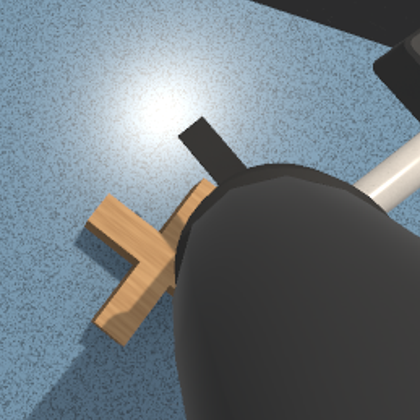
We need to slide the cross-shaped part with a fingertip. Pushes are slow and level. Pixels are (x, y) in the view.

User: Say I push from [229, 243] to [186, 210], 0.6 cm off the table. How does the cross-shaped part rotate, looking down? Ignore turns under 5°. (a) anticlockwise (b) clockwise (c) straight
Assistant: a
